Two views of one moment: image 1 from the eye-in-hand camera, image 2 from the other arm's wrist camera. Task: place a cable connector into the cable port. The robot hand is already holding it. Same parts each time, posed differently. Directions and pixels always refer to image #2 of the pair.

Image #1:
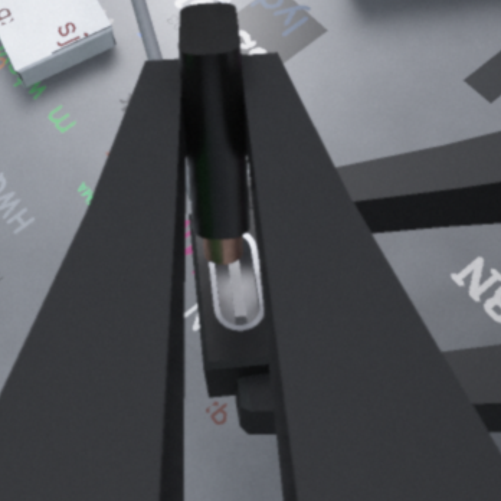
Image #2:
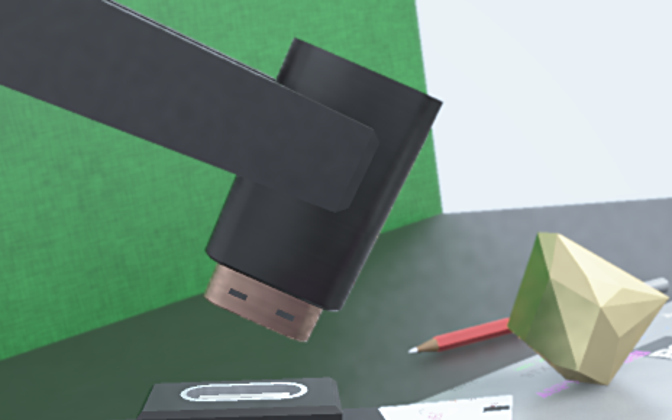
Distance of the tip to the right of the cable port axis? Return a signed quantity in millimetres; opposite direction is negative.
2.7
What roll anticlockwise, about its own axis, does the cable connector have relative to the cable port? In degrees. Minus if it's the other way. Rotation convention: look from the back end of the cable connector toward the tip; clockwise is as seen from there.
-3
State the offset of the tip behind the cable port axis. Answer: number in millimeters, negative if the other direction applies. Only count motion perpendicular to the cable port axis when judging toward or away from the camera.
1.6
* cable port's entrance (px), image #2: (243, 391)

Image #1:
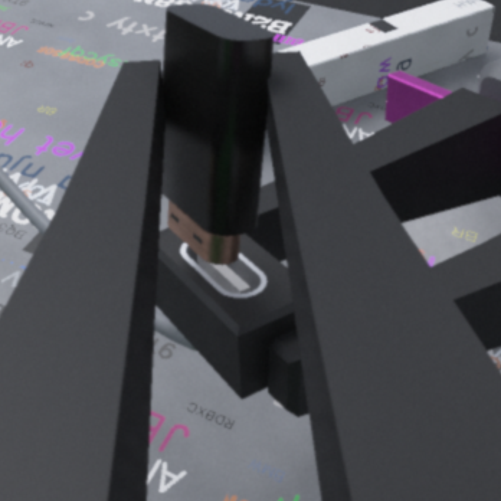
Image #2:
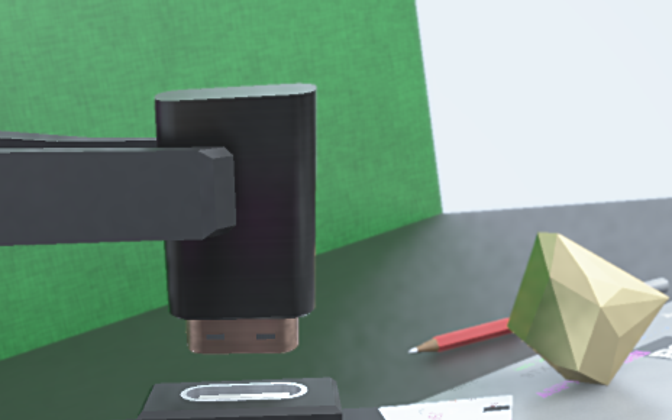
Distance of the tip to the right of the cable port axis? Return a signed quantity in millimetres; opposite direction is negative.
0.2
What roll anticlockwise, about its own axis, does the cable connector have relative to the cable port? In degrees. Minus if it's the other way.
-1
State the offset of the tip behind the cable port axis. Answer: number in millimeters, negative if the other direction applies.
4.3
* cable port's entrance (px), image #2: (243, 391)
